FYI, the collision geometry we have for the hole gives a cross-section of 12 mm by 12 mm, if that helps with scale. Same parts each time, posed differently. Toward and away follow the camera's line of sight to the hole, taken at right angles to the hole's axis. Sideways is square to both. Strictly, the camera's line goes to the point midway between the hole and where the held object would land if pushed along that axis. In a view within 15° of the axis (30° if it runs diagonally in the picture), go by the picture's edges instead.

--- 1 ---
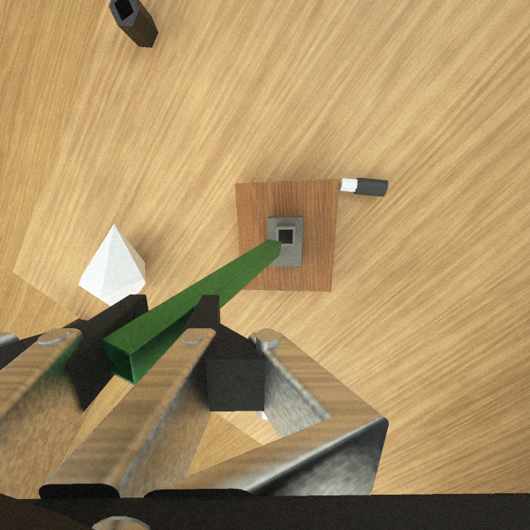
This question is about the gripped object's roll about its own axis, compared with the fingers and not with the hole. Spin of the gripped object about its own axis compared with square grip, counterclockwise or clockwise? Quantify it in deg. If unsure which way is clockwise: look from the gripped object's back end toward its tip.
Clockwise, 5 degrees
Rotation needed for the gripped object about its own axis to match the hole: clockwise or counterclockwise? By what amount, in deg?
Counterclockwise, 8 degrees
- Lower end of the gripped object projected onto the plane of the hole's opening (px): (276, 237)

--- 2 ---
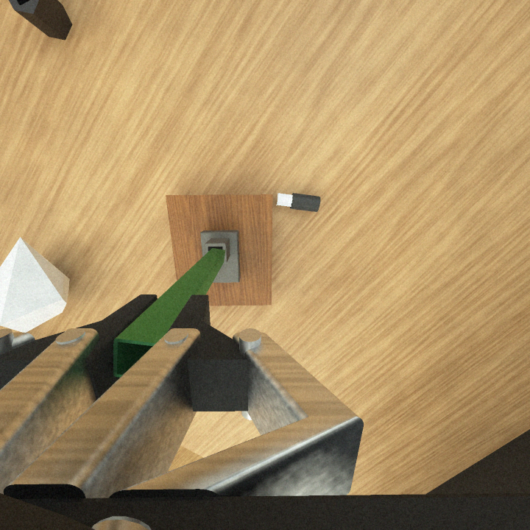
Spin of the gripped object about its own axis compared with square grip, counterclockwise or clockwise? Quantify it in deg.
Clockwise, 9 degrees
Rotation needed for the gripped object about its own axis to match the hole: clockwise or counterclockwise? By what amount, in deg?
Counterclockwise, 10 degrees
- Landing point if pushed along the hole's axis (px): (221, 249)

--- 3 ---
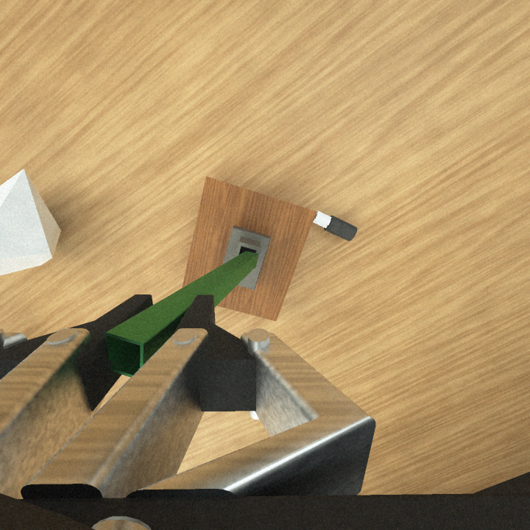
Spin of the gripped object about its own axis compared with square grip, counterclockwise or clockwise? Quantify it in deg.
Clockwise, 8 degrees
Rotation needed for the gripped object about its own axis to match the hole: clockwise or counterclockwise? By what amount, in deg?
Clockwise, 8 degrees
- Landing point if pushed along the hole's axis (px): (250, 257)

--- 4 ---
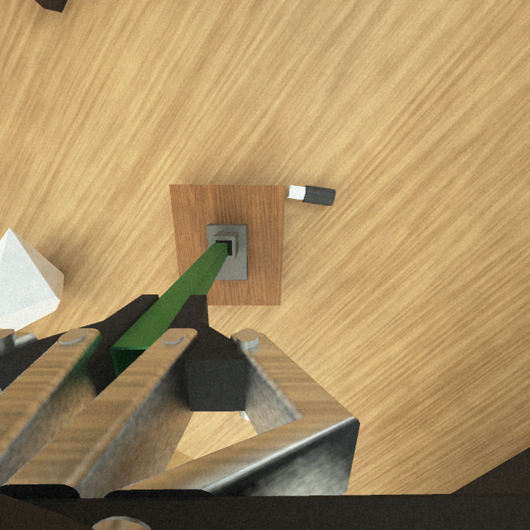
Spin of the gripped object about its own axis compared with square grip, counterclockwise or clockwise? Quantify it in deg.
0 degrees
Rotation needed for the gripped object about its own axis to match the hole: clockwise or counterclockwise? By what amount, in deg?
0 degrees
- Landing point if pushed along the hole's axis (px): (221, 248)

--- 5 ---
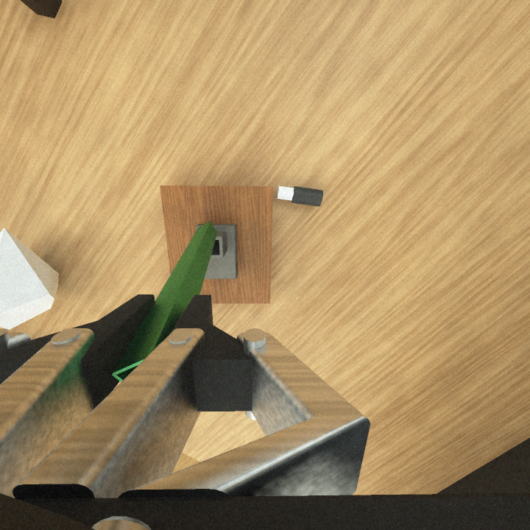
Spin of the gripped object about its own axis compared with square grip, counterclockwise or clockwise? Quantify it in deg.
Counterclockwise, 26 degrees
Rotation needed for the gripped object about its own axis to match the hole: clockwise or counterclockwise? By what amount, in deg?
Clockwise, 27 degrees
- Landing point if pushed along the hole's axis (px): (210, 228)

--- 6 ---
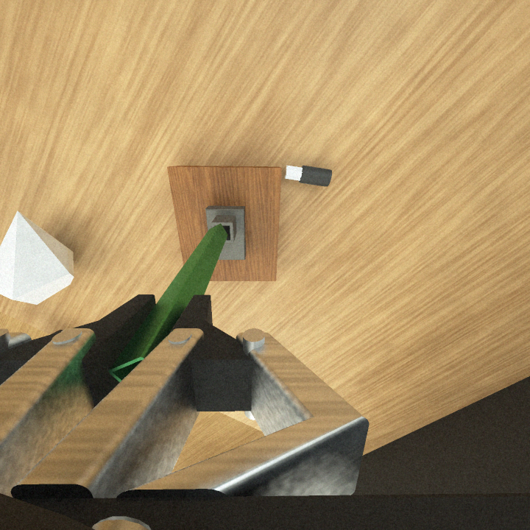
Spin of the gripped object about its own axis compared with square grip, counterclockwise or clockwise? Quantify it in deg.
Counterclockwise, 28 degrees
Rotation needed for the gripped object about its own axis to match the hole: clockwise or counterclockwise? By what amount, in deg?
Clockwise, 28 degrees
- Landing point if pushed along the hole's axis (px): (222, 224)

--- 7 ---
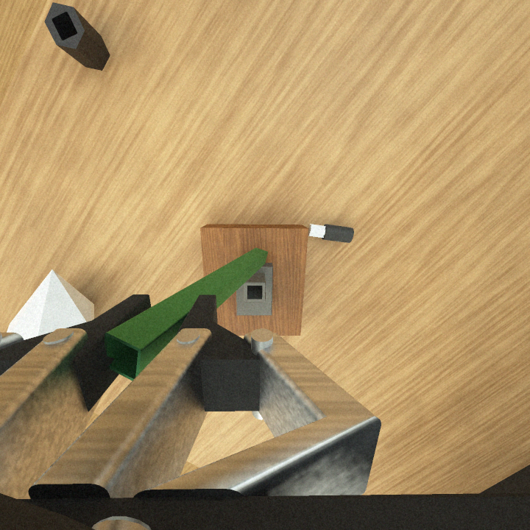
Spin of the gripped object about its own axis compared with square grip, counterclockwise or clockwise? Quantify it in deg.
Clockwise, 15 degrees
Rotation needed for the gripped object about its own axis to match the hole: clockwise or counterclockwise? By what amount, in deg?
Counterclockwise, 14 degrees
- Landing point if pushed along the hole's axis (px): (259, 252)

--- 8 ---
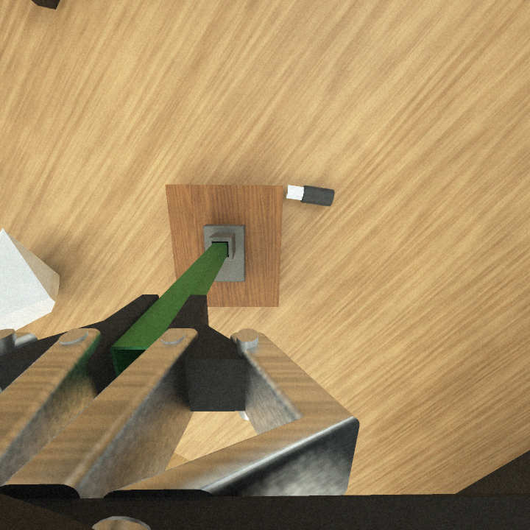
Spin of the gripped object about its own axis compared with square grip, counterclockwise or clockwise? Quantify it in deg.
0 degrees
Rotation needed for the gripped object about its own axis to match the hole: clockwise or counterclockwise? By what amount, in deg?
0 degrees
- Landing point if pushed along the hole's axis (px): (220, 249)
